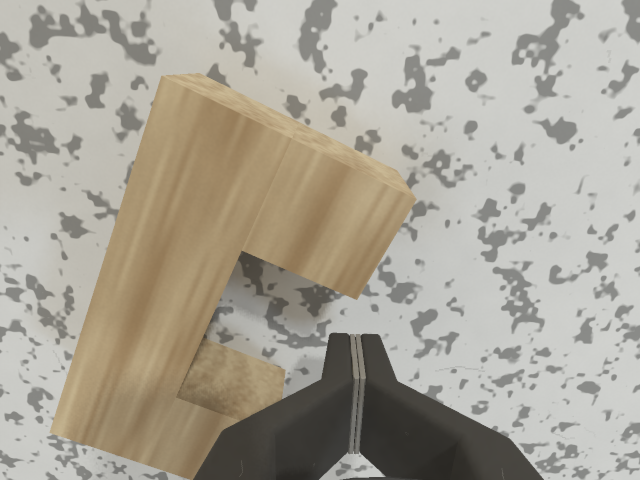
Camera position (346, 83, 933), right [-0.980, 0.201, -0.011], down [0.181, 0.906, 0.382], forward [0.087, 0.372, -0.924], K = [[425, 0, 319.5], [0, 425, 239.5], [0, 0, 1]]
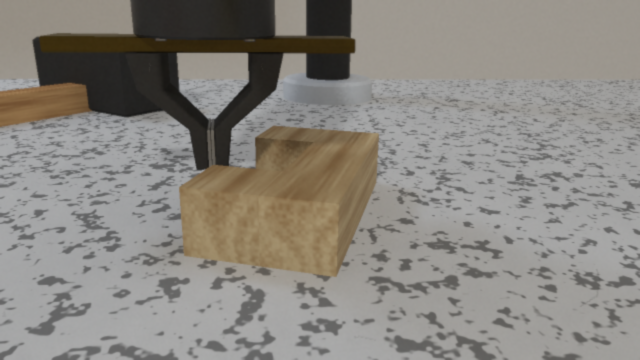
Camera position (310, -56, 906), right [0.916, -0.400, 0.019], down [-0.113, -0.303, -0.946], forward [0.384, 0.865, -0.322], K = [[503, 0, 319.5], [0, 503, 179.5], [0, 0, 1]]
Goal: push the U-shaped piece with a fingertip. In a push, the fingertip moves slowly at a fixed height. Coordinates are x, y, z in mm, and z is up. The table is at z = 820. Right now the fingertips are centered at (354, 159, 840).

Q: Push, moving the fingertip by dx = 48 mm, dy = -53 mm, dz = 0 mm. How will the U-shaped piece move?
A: It slides, and turns counterclockwise by about 25° (seen from above).

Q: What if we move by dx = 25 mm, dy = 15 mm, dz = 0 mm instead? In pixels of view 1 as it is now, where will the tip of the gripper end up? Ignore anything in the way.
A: (277, 424)
